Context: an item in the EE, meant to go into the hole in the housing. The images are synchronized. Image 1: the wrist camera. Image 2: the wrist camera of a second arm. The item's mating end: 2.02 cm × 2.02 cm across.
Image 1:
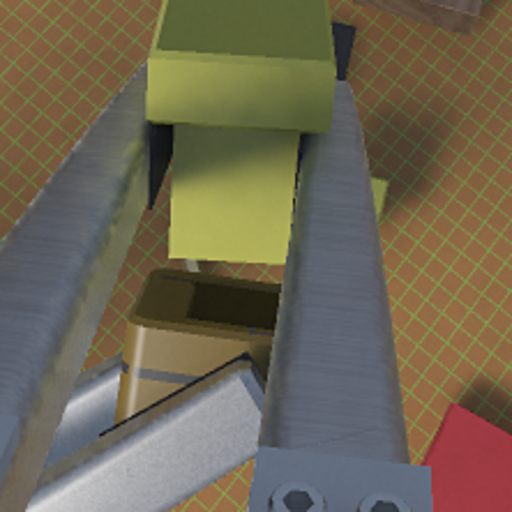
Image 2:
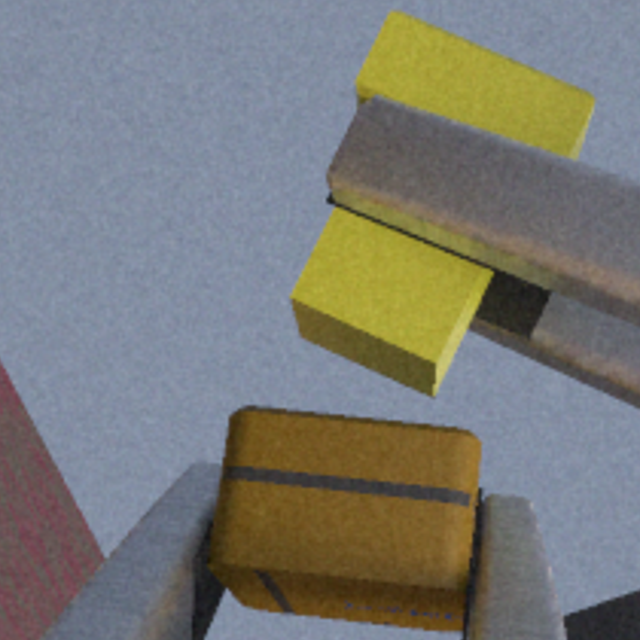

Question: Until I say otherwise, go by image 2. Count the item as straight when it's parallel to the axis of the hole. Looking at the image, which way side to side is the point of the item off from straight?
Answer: Left
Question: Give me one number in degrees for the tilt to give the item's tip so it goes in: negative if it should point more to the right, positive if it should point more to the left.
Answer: -18°
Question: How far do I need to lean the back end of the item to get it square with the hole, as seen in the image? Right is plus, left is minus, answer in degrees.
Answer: -18°
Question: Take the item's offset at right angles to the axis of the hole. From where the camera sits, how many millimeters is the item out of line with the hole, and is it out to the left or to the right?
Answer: 1.4 mm, to the left
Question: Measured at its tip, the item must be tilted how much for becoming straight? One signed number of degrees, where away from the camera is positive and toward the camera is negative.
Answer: -5°
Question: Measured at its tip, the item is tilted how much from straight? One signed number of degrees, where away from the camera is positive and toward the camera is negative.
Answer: +5°
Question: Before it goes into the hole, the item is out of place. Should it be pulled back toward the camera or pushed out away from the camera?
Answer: Pushed out
